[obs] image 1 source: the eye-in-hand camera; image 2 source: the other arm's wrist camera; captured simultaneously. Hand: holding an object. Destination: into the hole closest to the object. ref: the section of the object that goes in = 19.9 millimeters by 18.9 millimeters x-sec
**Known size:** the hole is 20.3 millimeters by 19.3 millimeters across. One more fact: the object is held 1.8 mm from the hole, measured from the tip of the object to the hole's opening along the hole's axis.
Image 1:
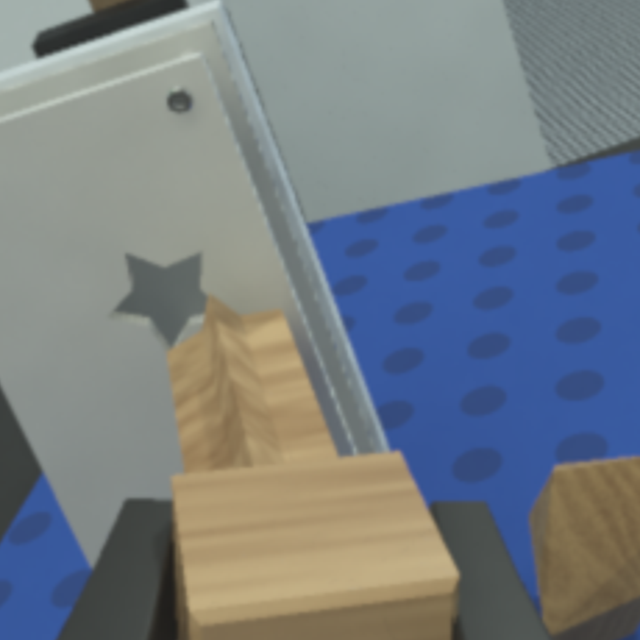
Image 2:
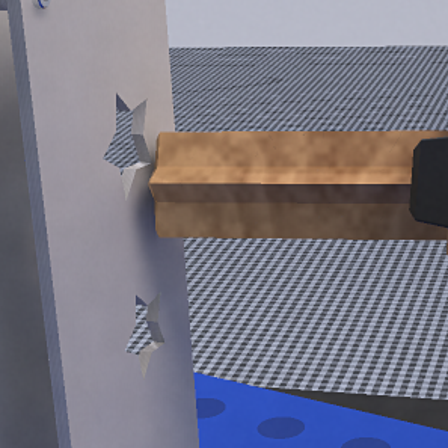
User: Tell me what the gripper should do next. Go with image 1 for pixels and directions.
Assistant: Swing the object's rear end 10° left and 5° to the far side, pivoting on its tip. Roll it 19° counterclockwise, as seen from its rear end. Shift the object 11.5 mm left and 5.3 mm to the near side. Then slide it straight in.
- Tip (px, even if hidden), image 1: (229, 344)
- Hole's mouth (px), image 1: (166, 299)
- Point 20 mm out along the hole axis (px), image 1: (150, 365)
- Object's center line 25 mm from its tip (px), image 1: (251, 424)
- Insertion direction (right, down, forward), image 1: [0.00, -0.33, 0.94]
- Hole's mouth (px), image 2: (129, 142)
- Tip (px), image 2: (159, 185)
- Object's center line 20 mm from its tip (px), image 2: (262, 185)
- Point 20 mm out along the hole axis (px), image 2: (229, 147)
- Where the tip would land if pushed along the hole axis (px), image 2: (151, 184)
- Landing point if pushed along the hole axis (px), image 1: (230, 339)
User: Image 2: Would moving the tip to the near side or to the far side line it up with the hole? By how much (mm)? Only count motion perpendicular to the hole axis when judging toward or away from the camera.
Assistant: Near side, 10.1 mm
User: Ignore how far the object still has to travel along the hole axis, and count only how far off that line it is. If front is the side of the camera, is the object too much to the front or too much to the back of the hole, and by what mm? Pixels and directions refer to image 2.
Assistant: Too much to the back, 10.1 mm.
